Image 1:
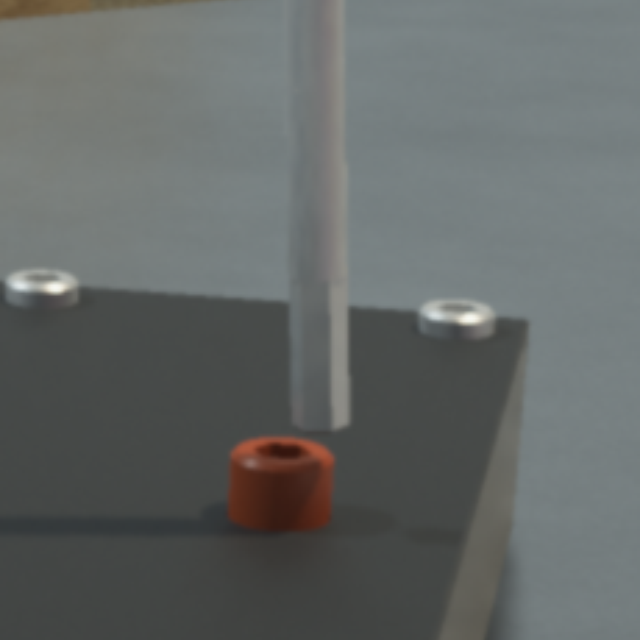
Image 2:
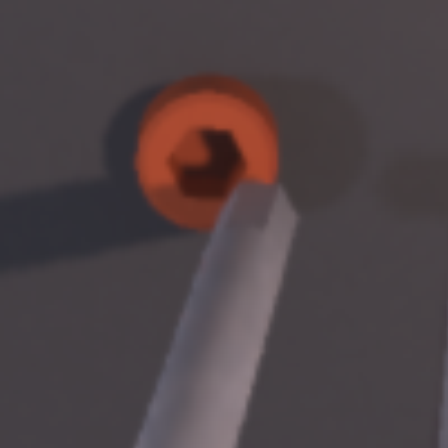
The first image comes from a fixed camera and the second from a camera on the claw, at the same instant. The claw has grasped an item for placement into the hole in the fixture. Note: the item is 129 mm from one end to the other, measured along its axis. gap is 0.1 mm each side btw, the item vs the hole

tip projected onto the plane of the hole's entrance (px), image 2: (259, 202)
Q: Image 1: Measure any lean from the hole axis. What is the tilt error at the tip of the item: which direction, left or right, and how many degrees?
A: Right, 4°
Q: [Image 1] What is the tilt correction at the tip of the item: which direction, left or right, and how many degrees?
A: Left, 4°
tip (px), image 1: (320, 427)
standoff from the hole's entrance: 2 mm
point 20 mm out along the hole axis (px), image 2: (202, 268)
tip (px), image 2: (259, 214)
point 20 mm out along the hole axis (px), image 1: (299, 147)
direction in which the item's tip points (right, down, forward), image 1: [0.06, 0.93, 0.36]
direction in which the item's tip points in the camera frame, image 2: [0.13, -0.33, 0.94]
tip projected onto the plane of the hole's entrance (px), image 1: (318, 461)
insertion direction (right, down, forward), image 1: [-0.02, 0.93, 0.38]
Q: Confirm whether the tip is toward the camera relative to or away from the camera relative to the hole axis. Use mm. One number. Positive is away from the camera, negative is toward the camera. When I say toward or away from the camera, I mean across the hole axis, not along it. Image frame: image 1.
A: -2
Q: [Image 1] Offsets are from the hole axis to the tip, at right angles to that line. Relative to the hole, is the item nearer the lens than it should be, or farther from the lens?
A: Nearer
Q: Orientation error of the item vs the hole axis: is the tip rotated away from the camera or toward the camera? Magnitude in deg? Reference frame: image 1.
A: 1° toward
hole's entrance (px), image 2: (207, 163)
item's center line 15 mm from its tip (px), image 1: (316, 197)
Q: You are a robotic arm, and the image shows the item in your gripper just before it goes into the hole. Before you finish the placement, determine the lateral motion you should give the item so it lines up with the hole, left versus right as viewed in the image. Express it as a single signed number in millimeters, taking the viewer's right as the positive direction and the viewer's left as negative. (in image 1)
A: -2 mm
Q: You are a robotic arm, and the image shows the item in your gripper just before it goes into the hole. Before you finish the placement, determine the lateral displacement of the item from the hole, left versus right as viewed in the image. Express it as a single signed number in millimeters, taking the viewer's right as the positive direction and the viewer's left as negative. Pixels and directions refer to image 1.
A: +2 mm
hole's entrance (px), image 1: (282, 450)
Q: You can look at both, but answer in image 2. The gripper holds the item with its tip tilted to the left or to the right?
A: The tip is tilted to the right.
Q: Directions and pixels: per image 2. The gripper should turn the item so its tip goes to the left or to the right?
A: So the tip goes to the left.
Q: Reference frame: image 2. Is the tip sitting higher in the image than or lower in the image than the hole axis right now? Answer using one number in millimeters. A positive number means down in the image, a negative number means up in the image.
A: 2
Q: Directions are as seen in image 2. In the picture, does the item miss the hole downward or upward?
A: It misses downward in the picture.
